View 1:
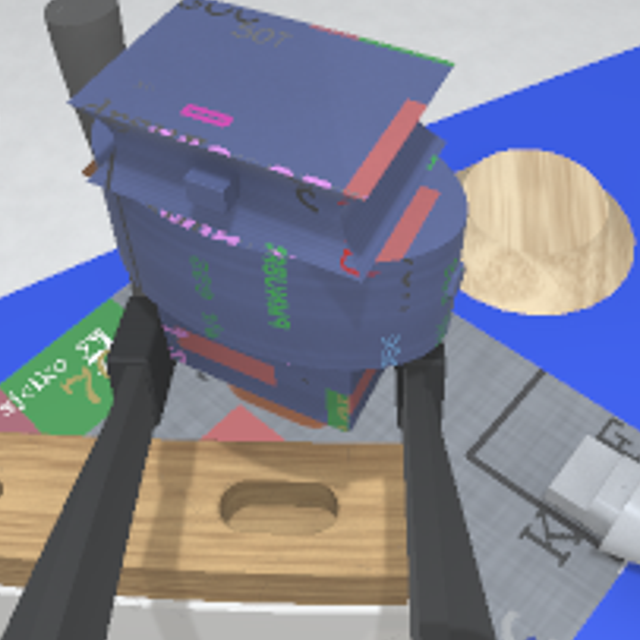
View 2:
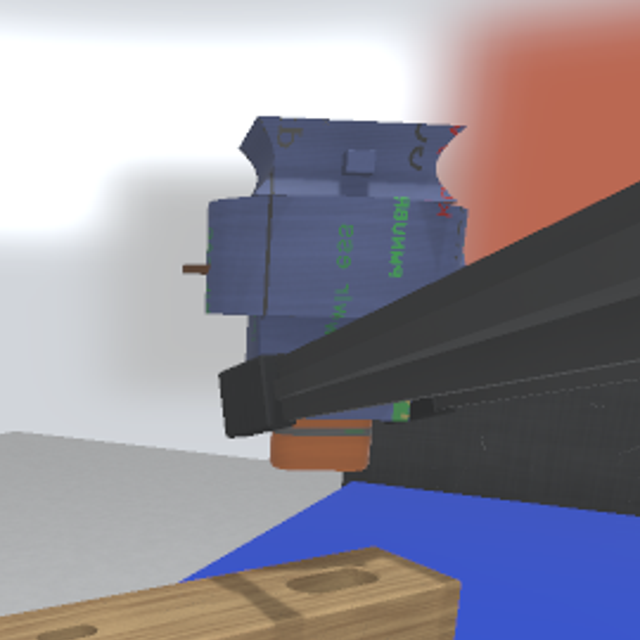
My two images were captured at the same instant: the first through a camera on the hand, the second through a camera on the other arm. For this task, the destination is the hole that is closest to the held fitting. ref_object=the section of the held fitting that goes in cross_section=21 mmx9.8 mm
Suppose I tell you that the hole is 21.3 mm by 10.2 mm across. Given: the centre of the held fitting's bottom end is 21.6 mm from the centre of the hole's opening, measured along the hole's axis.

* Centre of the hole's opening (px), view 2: (332, 578)
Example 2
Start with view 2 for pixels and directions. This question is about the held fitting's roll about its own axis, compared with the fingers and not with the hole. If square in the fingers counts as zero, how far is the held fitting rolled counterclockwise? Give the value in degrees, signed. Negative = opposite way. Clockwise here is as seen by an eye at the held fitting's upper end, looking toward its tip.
-24
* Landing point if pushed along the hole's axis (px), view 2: (312, 562)
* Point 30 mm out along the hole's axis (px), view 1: (262, 417)
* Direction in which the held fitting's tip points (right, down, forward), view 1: [-0.02, 0.67, 0.74]
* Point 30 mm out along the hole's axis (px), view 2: (342, 434)
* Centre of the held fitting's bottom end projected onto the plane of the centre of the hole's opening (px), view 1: (294, 456)
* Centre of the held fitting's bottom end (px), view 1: (286, 391)
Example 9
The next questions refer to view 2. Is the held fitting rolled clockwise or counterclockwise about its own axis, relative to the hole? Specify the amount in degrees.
Clockwise, 24°
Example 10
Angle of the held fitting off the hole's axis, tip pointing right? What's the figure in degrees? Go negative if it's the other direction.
-1
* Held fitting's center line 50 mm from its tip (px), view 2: (338, 208)
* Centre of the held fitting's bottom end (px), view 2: (318, 466)
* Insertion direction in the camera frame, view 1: [0.00, 0.67, 0.74]
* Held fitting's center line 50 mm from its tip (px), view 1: (268, 160)
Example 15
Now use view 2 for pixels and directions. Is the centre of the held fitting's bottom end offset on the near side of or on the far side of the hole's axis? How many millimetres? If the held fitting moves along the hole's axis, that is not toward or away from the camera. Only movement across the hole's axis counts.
Far side, 9.4 mm
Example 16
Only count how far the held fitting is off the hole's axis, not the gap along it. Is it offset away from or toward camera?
Away
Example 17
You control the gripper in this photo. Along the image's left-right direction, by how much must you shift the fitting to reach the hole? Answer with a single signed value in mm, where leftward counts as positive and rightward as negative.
-4.5 mm
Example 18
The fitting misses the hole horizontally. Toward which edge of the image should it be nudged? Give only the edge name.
right
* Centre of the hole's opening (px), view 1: (278, 505)
